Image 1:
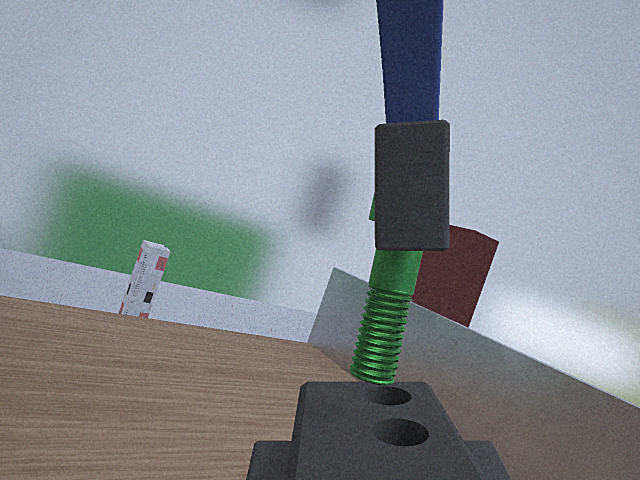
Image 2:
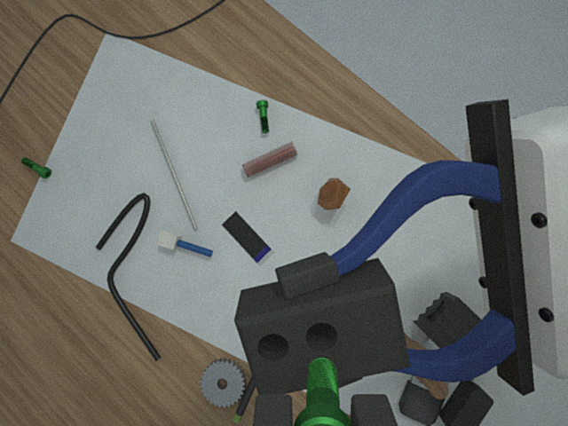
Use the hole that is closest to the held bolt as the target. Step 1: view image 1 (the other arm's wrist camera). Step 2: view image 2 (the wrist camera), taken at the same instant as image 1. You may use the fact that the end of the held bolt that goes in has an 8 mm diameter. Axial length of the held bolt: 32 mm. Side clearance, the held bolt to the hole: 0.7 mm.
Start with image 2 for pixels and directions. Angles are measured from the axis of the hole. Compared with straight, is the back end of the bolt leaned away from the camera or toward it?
Toward the camera
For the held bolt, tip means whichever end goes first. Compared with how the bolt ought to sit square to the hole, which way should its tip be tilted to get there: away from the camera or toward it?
Toward it
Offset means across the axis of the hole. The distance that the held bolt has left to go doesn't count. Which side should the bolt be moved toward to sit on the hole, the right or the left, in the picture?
right
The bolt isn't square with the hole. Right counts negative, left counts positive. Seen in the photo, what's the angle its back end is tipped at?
4°
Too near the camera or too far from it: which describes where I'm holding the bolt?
Too far from it.
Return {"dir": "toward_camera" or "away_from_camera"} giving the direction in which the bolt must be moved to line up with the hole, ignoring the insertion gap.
{"dir": "toward_camera"}
